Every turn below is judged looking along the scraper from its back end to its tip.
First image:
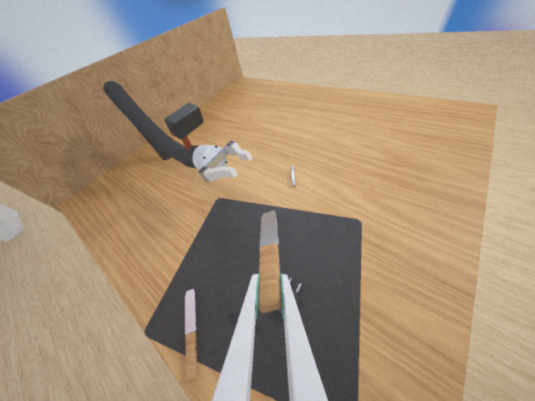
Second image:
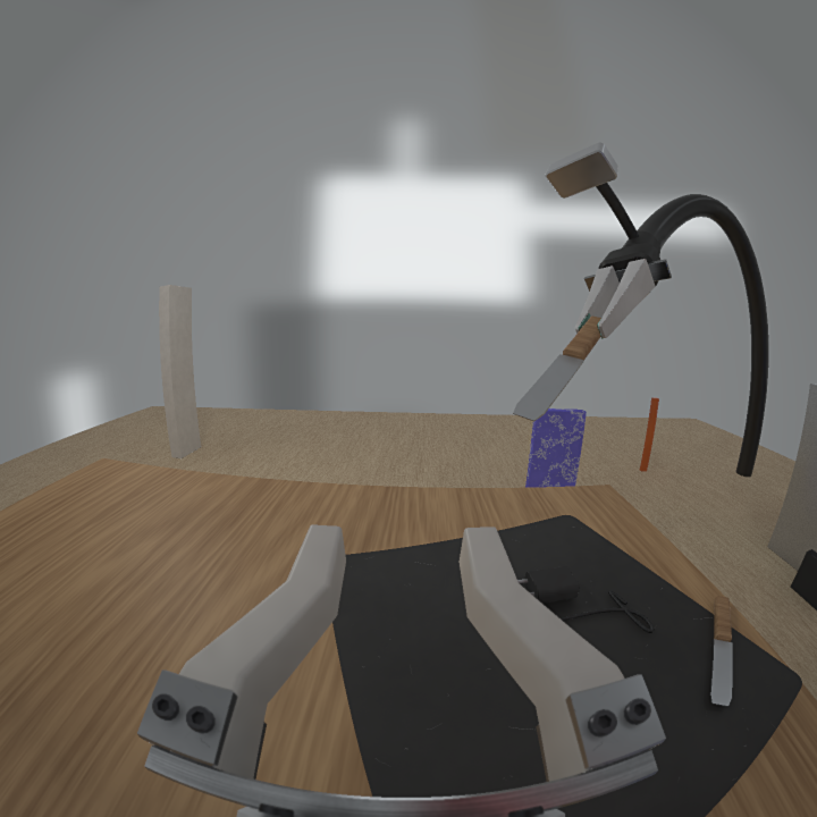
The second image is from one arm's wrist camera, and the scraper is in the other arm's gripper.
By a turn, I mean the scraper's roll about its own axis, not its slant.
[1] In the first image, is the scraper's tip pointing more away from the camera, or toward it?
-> away

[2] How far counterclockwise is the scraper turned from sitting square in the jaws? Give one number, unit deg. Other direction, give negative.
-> 20
